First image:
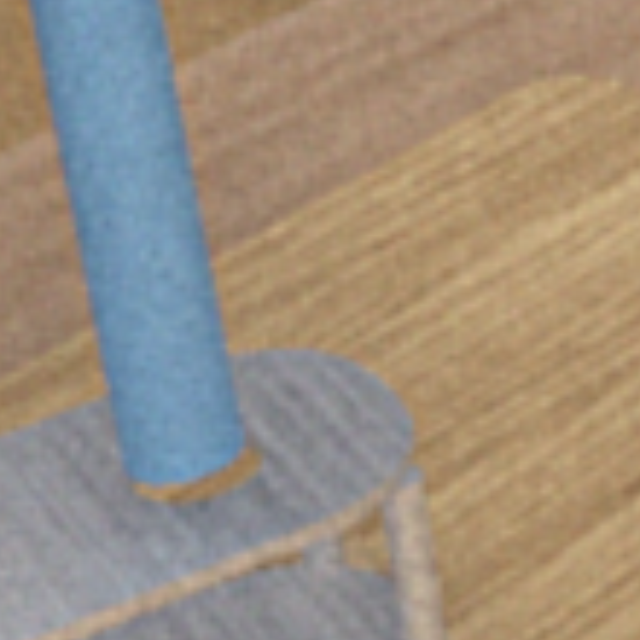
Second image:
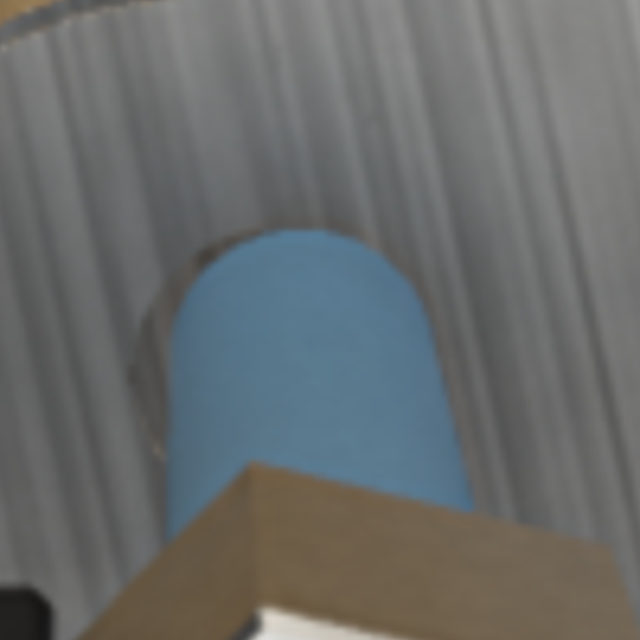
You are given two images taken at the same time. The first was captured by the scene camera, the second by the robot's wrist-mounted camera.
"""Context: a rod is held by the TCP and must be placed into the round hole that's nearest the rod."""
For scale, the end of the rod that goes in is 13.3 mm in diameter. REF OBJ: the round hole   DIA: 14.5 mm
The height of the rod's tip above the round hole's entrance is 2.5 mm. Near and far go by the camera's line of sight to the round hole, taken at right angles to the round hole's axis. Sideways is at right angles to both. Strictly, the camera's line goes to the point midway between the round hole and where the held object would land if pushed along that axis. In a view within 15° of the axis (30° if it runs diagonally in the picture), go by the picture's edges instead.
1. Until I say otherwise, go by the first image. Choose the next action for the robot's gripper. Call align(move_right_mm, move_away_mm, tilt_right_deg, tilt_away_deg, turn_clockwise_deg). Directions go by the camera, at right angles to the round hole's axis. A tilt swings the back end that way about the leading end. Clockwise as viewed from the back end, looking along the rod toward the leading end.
align(1.2, 1.1, 1, -5, 0)
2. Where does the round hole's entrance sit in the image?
(197, 465)
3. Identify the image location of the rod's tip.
(184, 453)
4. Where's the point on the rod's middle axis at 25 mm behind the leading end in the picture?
(144, 252)
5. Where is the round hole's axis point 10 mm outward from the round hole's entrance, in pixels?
(185, 388)
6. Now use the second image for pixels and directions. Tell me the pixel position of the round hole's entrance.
(275, 372)
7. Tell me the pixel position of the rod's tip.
(301, 360)
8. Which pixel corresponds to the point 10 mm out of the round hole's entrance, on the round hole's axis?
(276, 400)
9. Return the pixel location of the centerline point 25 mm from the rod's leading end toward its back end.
(315, 480)
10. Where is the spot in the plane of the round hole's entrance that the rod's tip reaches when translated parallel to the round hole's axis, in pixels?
(301, 353)
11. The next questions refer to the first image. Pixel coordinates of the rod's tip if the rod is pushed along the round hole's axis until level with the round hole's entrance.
(187, 472)
